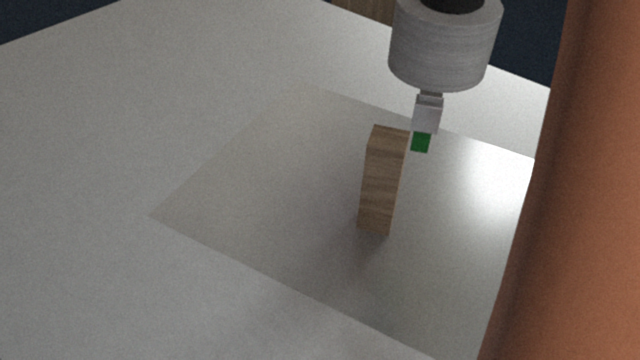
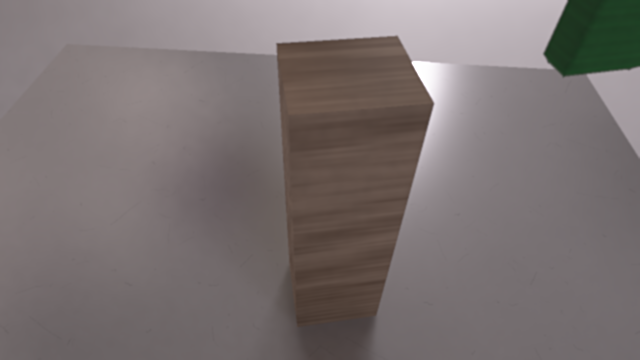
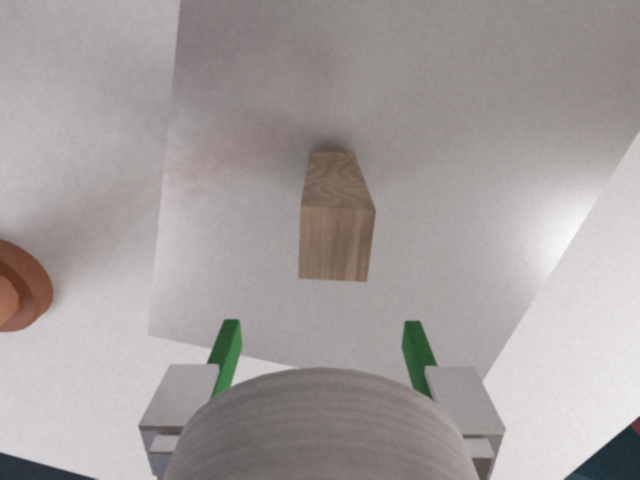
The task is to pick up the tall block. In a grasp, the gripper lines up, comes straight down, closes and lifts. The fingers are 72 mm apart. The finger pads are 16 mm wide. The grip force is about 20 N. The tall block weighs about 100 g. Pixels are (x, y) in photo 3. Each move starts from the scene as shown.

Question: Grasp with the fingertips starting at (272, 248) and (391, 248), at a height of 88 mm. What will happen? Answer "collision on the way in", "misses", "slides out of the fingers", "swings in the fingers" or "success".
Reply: success

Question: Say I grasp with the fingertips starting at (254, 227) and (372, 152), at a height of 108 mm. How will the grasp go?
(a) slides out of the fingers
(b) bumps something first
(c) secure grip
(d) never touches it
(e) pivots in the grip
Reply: a

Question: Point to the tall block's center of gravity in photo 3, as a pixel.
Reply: (332, 202)

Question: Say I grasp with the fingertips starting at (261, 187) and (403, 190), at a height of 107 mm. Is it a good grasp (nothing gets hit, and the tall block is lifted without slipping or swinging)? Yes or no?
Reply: Yes

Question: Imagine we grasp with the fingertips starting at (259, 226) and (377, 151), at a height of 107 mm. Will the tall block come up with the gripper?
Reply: No

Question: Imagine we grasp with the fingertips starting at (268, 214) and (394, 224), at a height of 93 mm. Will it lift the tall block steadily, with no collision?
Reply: Yes
